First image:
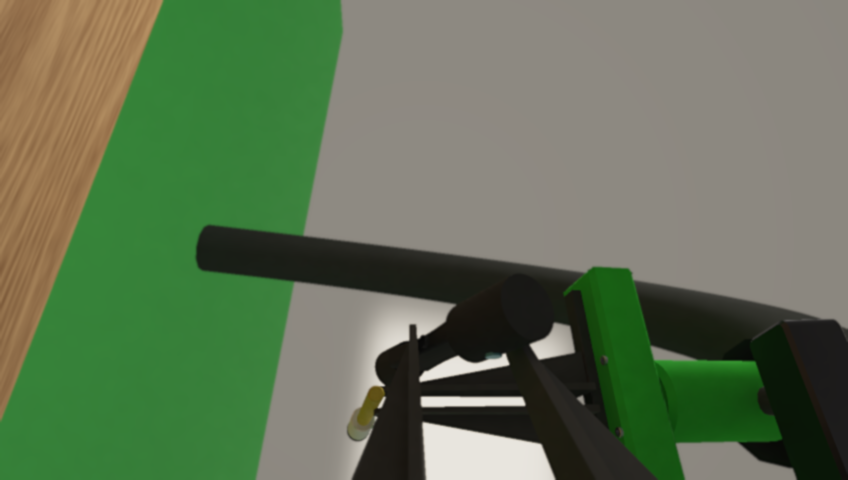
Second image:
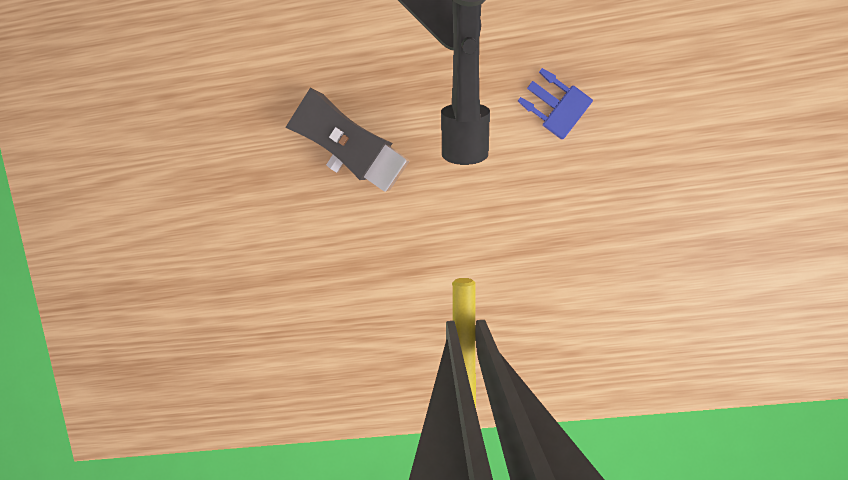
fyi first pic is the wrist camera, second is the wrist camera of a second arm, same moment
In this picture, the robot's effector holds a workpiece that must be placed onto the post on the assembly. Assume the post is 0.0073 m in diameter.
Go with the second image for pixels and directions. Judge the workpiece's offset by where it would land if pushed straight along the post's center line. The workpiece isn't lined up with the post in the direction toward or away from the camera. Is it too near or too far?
Too near

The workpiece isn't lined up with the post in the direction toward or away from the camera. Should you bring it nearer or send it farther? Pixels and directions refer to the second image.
Farther

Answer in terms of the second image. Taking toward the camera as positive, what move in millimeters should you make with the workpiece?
-1.1 mm

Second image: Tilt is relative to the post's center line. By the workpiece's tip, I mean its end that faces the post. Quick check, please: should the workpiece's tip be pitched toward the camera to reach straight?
Yes

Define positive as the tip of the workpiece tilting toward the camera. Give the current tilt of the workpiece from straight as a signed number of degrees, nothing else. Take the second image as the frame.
-20.9

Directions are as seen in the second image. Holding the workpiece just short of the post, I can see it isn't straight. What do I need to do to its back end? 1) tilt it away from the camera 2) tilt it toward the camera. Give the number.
1

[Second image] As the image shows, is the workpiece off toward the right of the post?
Yes
